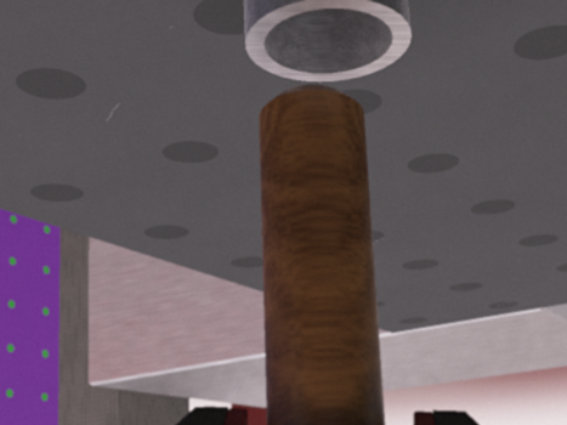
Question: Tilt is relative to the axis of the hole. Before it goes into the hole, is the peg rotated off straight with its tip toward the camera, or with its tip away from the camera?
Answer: It's rotated with its tip away from the camera.
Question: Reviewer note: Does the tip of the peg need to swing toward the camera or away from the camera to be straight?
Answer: The tip needs to swing 5.1° toward the camera.
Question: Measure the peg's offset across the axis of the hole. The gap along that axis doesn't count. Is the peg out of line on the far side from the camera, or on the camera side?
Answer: On the far side from the camera, 7.1 mm.
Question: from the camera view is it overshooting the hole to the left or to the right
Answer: to the left
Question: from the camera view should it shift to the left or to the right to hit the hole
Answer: to the right
